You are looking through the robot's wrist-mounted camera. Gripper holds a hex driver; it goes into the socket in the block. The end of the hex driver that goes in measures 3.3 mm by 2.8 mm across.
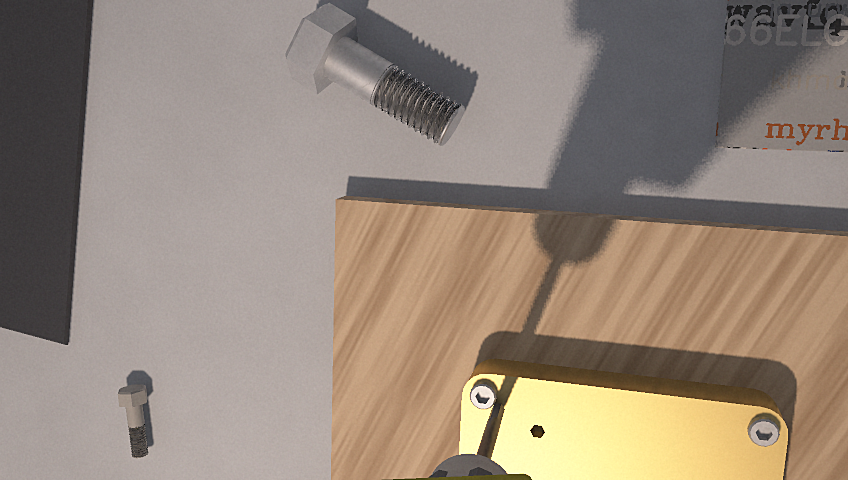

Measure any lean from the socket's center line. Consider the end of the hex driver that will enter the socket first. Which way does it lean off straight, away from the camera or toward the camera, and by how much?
Away from the camera, 2°
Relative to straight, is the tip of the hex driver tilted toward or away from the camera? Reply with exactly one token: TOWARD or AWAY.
AWAY
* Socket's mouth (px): [537, 431]
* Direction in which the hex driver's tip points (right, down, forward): [0.20, -0.14, 0.97]
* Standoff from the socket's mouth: 1.6 mm
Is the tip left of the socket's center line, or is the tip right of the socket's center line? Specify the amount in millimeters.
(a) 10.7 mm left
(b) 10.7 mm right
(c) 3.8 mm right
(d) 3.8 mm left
a
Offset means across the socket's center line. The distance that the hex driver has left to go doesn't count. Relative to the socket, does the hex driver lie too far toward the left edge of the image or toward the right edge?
It lies too far toward the left edge.
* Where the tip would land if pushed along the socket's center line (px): [499, 406]
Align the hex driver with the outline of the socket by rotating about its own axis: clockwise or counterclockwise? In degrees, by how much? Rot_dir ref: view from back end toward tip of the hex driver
4° clockwise
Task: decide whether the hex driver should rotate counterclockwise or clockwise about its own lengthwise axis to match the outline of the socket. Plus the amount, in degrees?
4° clockwise
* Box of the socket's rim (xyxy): [530, 424, 544, 438]
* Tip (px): [498, 408]
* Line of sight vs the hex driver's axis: 21°
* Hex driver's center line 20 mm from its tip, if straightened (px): [484, 442]
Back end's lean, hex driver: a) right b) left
a
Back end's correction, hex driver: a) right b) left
b
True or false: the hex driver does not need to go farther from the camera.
False
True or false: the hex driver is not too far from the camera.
True
